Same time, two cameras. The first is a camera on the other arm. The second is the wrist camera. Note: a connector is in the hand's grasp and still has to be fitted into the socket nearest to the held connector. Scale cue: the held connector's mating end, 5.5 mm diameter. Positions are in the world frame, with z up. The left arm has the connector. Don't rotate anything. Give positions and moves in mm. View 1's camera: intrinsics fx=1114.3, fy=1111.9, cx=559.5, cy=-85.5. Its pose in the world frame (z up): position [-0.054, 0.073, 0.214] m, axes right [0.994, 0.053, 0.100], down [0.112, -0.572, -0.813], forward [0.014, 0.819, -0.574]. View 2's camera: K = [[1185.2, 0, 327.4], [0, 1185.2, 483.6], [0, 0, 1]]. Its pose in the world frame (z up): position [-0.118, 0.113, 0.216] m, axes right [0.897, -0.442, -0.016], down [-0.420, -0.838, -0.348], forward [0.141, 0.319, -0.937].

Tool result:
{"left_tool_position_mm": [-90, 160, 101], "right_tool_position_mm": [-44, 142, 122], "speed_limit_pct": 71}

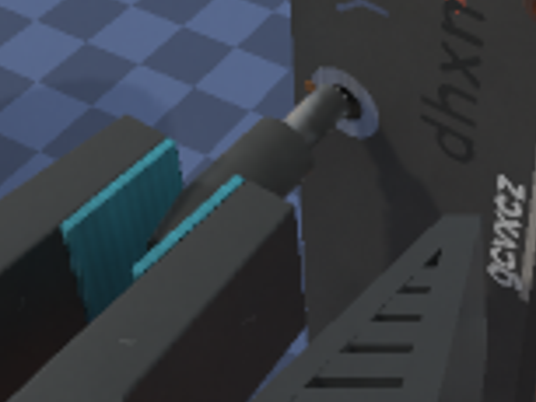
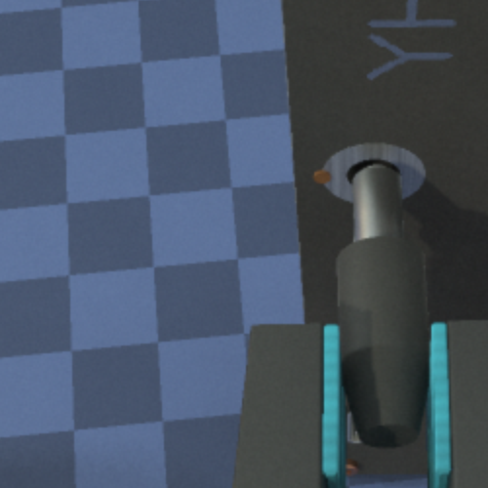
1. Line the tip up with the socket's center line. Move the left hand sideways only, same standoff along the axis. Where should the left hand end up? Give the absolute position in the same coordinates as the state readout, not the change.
[-90, 160, 98]
